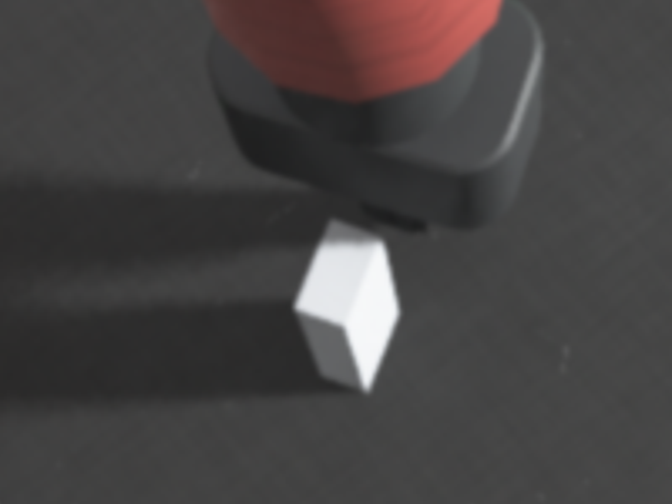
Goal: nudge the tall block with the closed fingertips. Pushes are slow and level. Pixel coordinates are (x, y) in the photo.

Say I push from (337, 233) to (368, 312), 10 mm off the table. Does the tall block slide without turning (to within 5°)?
No
